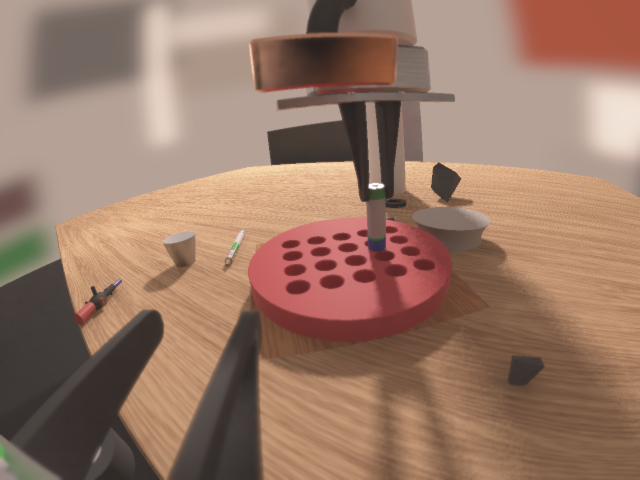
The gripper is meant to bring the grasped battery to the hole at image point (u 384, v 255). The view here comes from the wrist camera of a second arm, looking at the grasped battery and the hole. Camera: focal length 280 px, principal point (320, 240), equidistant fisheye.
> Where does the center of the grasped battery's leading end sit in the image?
(376, 247)
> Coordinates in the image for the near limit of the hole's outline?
(384, 260)
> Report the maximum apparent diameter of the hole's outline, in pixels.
21 px
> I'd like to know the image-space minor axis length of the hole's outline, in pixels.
10 px
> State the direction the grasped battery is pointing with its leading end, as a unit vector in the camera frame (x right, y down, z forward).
[0.11, 0.90, 0.43]
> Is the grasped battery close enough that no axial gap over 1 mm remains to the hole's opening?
Yes
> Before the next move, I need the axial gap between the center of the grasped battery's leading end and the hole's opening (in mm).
0.3 mm
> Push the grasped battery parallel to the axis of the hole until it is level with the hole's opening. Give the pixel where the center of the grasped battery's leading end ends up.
(376, 248)
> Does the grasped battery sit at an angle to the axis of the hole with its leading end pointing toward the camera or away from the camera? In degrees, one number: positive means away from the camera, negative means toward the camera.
1
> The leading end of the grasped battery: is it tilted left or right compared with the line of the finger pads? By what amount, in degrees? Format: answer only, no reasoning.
0°
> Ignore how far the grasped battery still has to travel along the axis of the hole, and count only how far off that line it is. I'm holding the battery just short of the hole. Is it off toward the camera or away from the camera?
It's off away from the camera.
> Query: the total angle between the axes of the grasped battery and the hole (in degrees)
2°
